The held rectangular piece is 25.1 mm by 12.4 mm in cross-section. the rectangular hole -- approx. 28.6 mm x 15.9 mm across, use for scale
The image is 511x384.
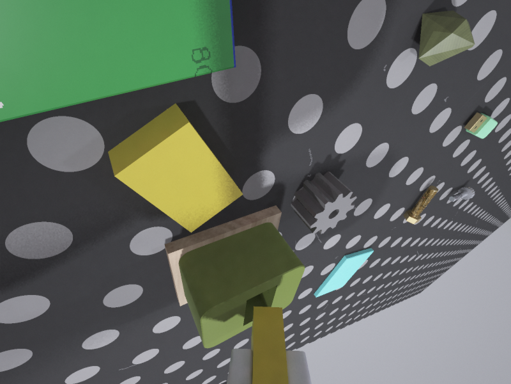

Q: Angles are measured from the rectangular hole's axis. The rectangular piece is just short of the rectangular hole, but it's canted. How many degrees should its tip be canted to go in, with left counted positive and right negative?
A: +26°

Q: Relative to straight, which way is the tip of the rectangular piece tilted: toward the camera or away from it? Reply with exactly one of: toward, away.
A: away

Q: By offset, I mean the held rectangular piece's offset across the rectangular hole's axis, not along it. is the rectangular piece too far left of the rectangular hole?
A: yes

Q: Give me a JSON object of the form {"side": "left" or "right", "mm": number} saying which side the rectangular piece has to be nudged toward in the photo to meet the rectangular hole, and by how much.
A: {"side": "right", "mm": 0.9}

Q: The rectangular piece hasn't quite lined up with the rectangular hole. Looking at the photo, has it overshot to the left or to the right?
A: It has overshot to the left.
